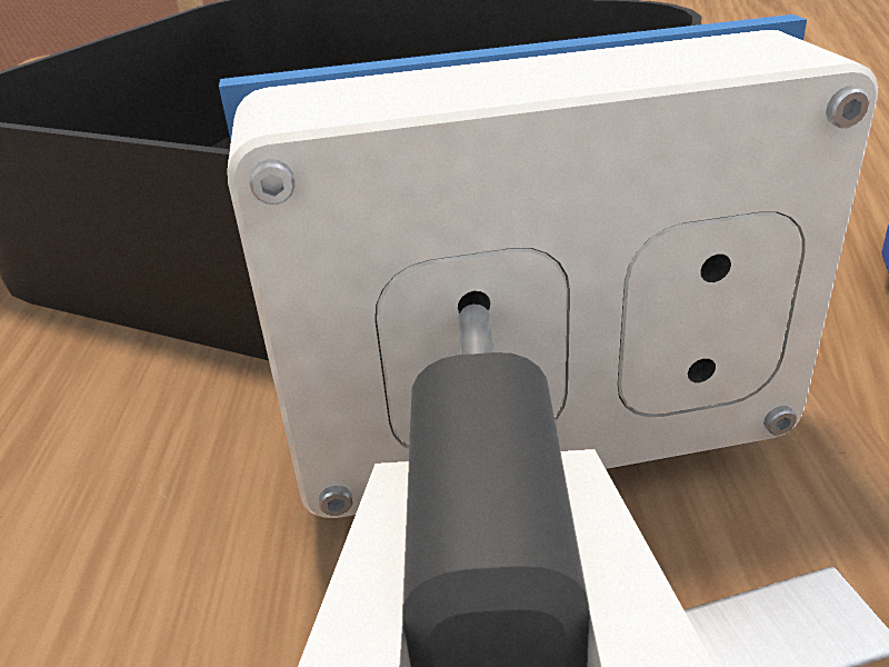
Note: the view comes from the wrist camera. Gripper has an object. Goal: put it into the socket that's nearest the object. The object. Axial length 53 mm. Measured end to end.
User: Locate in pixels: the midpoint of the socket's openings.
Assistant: (477, 359)
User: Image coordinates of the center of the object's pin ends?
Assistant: (478, 367)
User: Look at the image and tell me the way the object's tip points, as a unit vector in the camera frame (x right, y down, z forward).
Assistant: [-0.01, -0.57, 0.82]
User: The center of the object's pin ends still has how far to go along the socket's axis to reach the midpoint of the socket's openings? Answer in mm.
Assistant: 0.6 mm
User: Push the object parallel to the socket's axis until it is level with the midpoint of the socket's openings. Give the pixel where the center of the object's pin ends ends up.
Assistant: (477, 365)
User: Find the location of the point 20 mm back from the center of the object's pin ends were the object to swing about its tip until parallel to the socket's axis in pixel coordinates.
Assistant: (511, 455)
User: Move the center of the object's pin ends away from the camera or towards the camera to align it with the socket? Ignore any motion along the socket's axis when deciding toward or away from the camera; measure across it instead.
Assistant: towards
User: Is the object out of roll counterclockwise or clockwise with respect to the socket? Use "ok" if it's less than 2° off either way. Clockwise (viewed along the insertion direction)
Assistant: ok
